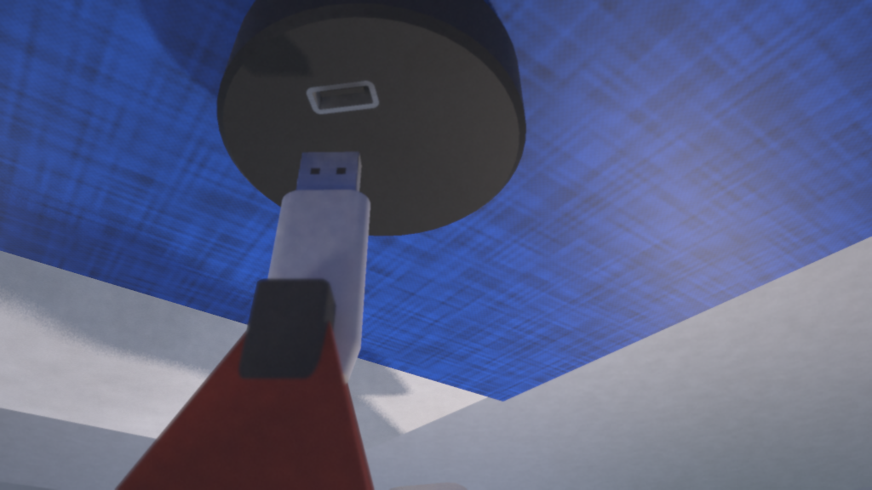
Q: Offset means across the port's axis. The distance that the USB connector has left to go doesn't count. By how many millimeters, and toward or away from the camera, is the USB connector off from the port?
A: 7.2 mm away from the camera.
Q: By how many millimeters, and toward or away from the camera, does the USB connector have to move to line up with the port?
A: 7.2 mm toward the camera.
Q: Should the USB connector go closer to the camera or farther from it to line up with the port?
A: Closer
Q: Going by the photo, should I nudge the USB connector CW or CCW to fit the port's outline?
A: Nudge it 8.5° CCW.
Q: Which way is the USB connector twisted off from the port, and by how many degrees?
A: Clockwise, 8.5°
